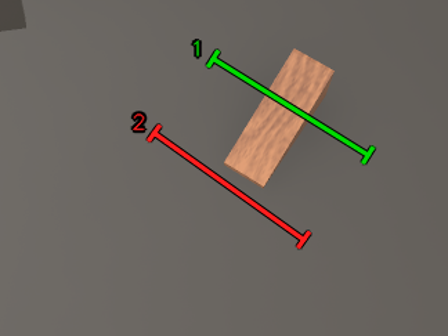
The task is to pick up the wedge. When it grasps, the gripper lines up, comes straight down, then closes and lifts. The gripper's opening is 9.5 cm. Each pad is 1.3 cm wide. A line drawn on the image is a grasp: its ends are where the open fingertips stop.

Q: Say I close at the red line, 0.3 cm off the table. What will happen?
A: The fingers miss it, and close on air.
